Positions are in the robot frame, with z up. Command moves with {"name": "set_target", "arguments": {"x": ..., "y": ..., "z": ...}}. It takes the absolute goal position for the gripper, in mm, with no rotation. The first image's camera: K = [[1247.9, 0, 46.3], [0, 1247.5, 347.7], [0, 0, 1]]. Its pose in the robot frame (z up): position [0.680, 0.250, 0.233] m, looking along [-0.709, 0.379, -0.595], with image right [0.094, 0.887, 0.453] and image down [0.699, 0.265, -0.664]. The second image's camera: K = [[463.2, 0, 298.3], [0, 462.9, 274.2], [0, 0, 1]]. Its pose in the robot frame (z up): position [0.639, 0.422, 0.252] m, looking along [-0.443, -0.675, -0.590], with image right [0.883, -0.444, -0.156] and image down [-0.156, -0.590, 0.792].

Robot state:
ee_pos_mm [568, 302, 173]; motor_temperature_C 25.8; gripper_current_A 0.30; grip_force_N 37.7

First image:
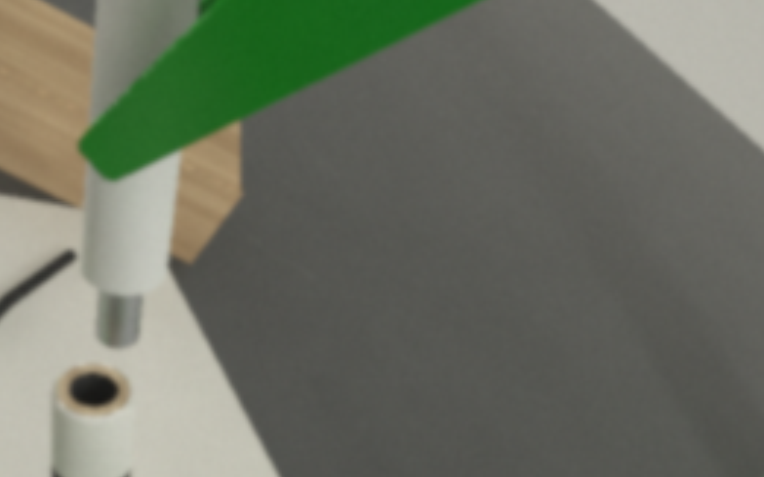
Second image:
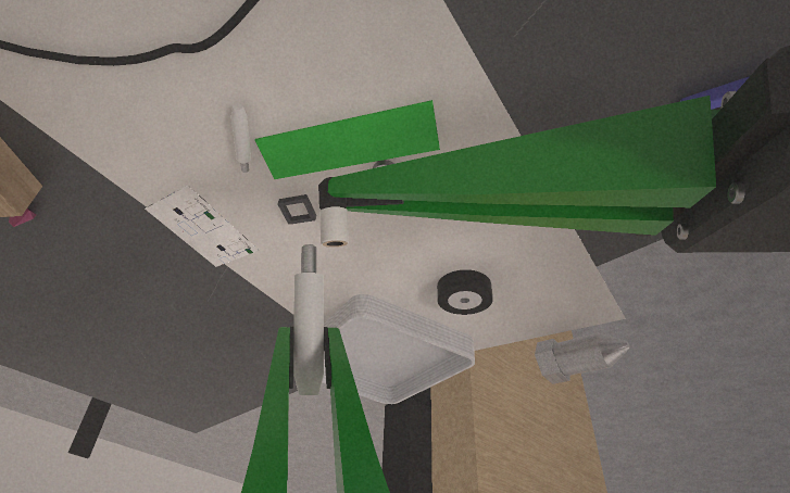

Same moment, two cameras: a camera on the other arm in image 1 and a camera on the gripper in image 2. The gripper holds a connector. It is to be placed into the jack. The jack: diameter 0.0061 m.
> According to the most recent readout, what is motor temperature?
25.8 C
